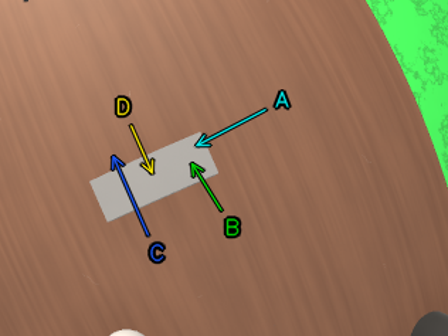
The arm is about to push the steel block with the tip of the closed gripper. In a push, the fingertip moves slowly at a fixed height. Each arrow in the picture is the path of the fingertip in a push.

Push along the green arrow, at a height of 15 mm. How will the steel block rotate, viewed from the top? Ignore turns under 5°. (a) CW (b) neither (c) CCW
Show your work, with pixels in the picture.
The push goes from (221, 210) to (192, 163).
In the picture, it goes mostly up.
The center of mass is at (154, 177).
The push's line passes right of the center of mass.
Pushing up, right of the center of mass, turns it counterclockwise.
Answer: c
